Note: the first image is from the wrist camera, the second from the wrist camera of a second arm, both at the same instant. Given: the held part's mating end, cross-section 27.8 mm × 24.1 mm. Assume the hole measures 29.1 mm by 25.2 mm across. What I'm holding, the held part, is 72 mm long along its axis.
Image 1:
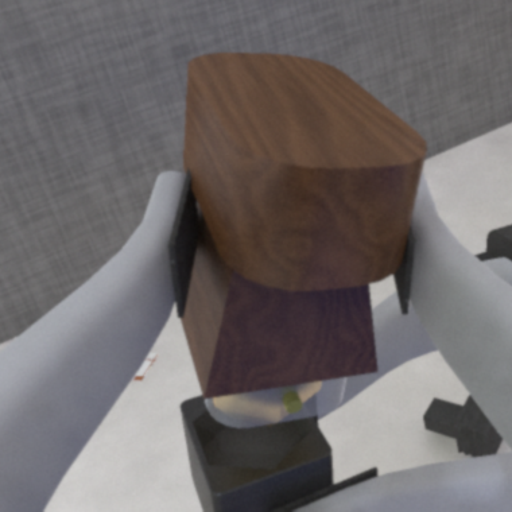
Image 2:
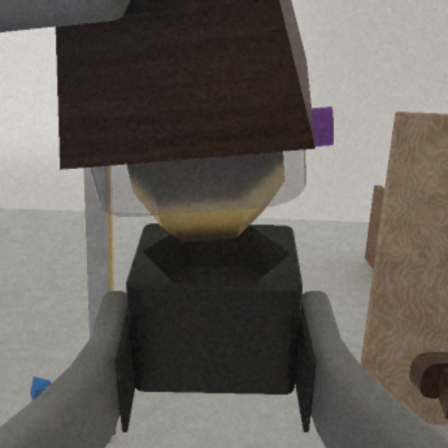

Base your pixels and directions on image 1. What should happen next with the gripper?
Swing the held part's back end 10 degrees left and 5 degrees to the far side, pivoting on its tip. Roll it 3 degrees counterclockwise, as seen from its back end. Move the held part 2.2 mm left. Then slide it straight in.
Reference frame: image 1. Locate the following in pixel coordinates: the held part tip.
(257, 394)
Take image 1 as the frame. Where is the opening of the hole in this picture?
(251, 425)
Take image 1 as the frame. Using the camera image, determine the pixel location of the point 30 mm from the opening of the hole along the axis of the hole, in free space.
(239, 318)
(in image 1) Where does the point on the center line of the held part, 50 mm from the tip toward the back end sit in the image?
(282, 203)
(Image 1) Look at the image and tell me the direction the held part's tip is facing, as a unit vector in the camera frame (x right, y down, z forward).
[-0.12, 0.89, 0.44]
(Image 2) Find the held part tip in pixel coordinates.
(211, 214)
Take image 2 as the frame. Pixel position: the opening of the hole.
(216, 252)
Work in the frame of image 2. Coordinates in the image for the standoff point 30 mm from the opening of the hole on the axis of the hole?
(216, 95)
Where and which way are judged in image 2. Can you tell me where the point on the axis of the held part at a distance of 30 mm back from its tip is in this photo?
(187, 50)
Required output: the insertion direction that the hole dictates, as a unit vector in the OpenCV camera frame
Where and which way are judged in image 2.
[0.00, 0.85, 0.53]
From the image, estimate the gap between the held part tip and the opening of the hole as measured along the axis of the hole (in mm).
8.9 mm
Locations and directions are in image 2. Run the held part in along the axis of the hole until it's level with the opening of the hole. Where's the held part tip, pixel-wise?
(212, 257)
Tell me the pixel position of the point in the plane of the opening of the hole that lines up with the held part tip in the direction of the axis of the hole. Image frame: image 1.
(261, 424)
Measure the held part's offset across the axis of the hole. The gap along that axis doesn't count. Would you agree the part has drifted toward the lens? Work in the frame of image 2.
Yes
